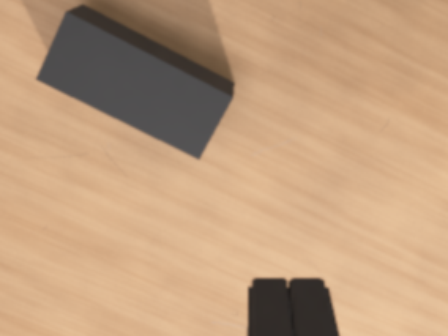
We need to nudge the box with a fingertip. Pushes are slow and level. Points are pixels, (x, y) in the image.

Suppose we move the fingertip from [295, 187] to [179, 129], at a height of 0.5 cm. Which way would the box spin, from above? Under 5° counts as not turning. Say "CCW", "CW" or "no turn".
CW
